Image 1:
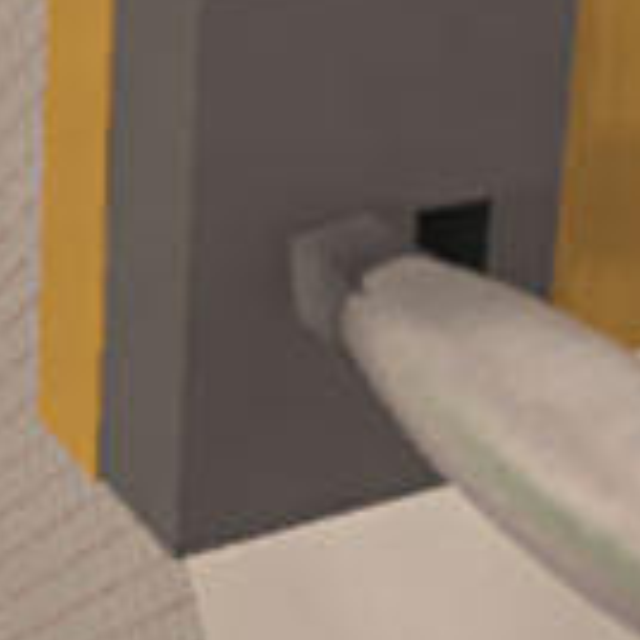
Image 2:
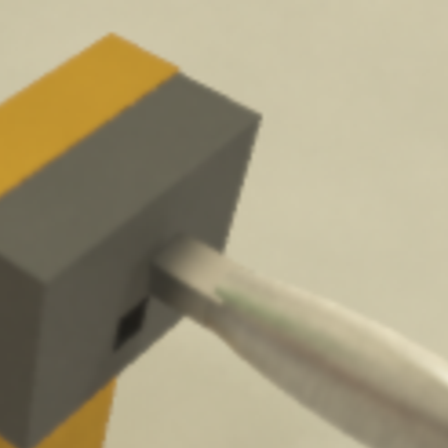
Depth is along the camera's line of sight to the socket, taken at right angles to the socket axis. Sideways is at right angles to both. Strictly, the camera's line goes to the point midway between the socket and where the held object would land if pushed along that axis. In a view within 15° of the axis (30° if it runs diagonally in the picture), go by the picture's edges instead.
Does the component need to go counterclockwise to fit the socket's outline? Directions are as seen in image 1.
No

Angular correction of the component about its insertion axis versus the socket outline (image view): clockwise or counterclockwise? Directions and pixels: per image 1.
clockwise

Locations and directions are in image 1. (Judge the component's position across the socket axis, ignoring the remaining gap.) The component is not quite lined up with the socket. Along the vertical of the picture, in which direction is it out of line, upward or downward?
Downward

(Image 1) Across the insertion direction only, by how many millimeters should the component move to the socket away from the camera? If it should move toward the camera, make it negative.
+8 mm

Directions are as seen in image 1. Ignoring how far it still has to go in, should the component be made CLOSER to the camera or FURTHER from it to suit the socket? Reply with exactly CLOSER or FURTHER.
FURTHER
